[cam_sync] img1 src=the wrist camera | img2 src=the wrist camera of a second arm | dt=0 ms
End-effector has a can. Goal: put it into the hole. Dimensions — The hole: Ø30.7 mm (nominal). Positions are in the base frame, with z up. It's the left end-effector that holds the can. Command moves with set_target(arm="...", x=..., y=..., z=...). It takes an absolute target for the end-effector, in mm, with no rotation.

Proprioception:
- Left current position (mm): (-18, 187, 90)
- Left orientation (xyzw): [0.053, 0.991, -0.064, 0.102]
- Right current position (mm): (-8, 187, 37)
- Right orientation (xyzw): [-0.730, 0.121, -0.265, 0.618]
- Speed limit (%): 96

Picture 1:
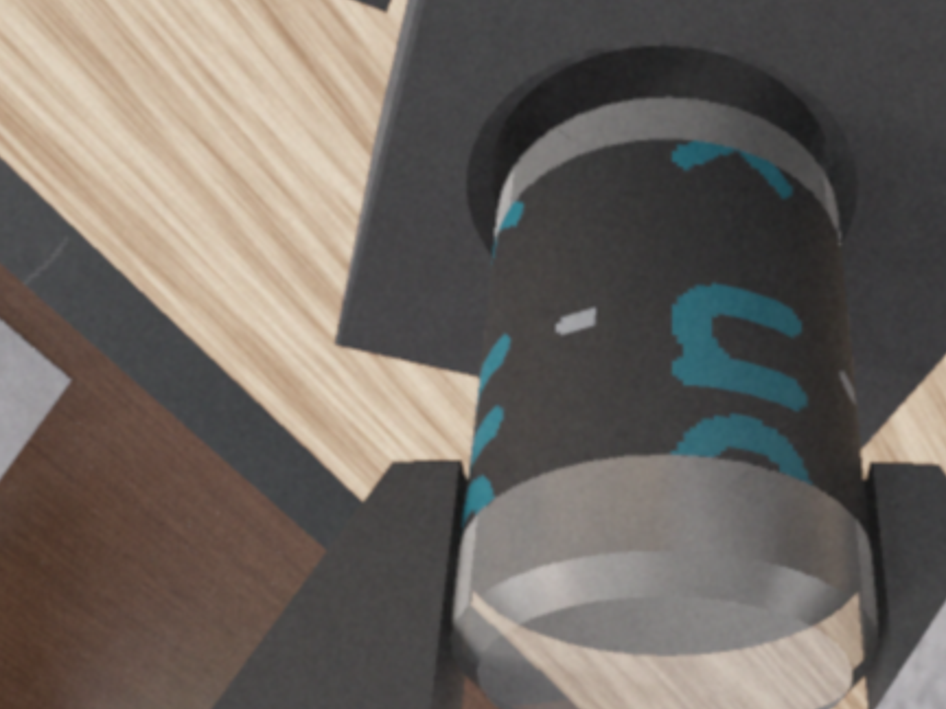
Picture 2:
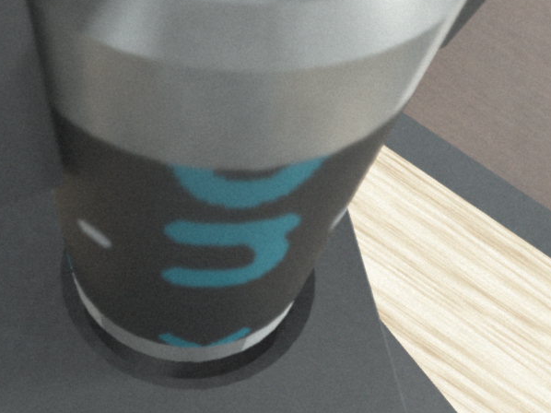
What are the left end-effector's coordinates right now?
(-18, 187, 90)
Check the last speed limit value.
96%
